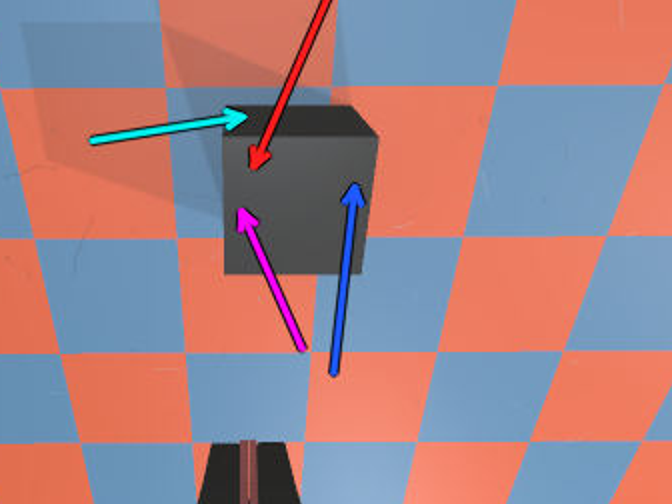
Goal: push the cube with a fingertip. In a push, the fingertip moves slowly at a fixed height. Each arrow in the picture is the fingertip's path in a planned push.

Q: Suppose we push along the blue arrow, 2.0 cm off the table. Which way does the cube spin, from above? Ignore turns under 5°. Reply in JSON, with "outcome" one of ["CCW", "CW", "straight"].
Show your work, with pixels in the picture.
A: The push goes from (333, 373) to (354, 187).
In the picture, it goes mostly up.
The center of mass is at (290, 186). Projected to the push's height, it's at (291, 191).
The push's line passes right of the center of mass.
Pushing up, right of the center of mass, turns it counterclockwise.
Answer: {"outcome": "CCW"}
